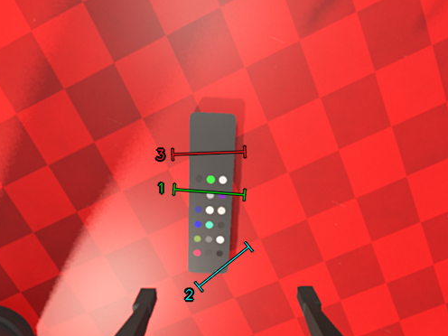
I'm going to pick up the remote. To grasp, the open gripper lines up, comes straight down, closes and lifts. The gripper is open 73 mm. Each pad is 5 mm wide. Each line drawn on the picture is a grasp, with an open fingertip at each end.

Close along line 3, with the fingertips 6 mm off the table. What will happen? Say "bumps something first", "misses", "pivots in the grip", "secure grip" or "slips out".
secure grip
